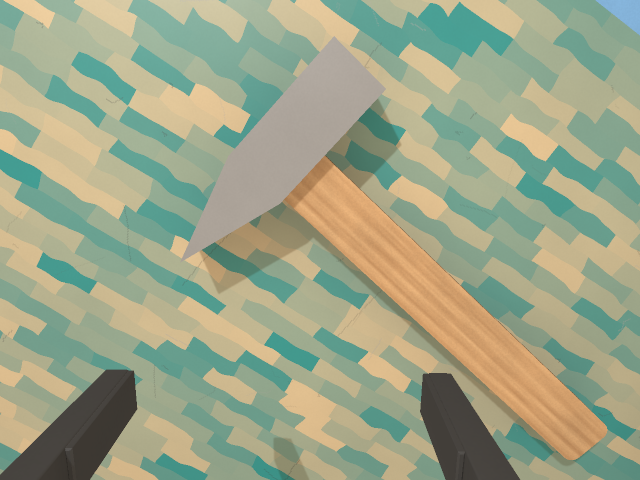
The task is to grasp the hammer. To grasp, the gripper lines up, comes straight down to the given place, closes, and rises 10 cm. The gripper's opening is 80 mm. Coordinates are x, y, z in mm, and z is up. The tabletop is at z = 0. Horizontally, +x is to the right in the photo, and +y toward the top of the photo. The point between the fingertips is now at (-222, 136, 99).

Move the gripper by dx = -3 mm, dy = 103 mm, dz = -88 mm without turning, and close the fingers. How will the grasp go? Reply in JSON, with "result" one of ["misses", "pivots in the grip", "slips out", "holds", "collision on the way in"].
{"result": "slips out"}

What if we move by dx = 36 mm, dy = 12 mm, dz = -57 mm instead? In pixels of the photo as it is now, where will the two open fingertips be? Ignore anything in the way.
(281, 284) and (480, 286)

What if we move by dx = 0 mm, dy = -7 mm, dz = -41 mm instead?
(181, 345) and (395, 348)
